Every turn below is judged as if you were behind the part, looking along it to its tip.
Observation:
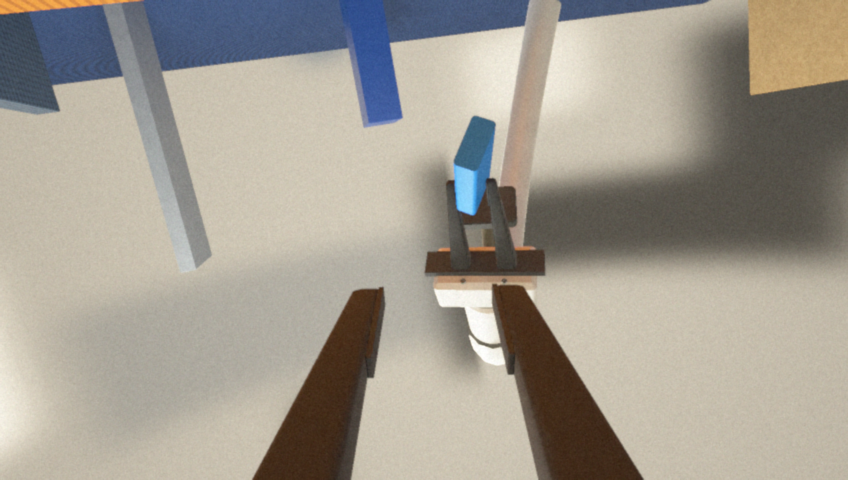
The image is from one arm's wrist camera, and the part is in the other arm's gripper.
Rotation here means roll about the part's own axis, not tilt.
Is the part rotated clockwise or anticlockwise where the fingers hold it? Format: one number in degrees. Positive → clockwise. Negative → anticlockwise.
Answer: -20
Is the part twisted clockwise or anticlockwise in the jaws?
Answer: Anticlockwise
